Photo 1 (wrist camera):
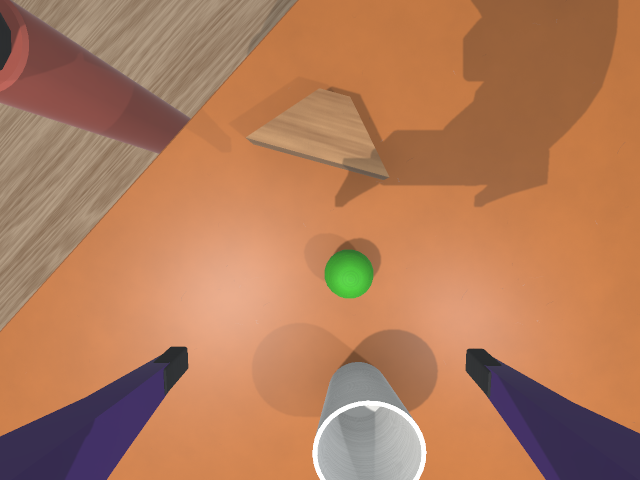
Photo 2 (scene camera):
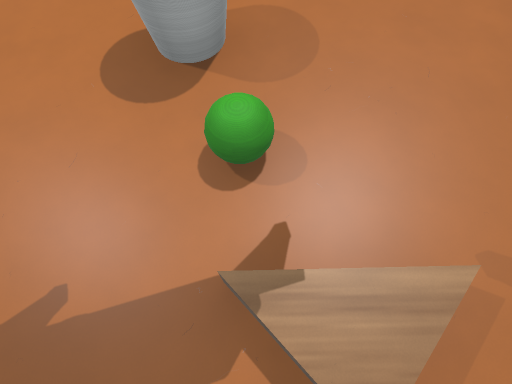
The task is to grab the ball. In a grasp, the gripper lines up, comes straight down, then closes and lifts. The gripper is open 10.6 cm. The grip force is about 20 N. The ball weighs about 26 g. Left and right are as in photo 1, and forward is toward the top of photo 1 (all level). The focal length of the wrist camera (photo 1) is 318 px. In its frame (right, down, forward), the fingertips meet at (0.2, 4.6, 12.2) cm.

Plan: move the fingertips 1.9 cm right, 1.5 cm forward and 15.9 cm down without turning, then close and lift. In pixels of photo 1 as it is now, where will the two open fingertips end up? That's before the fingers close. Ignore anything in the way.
(287, 256) and (409, 256)

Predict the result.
It slips out of the fingers as they lift.
